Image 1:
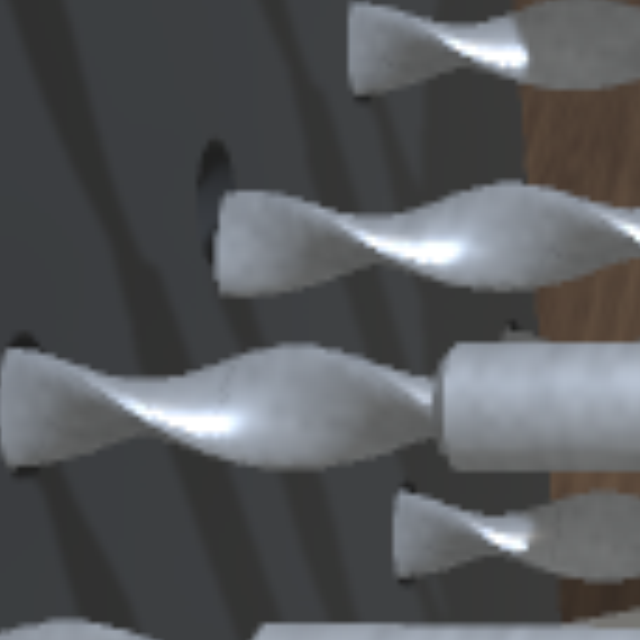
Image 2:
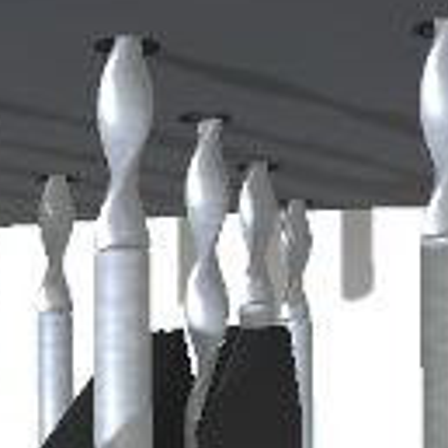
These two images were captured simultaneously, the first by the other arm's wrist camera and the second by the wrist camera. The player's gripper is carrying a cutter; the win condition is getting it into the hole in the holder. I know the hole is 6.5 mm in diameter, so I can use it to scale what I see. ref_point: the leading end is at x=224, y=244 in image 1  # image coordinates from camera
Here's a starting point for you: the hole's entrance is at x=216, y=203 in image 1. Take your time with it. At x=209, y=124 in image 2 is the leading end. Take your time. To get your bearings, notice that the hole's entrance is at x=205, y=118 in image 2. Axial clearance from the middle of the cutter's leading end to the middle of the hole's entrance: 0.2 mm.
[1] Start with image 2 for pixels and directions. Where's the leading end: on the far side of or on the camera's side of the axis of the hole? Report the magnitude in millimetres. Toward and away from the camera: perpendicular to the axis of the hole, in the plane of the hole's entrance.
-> far side, 2 mm
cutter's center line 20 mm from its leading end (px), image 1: x=620, y=234
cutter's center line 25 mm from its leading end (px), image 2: x=206, y=341
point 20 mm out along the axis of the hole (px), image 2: x=203, y=294
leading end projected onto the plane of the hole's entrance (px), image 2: x=209, y=122
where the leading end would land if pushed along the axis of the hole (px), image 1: x=220, y=244
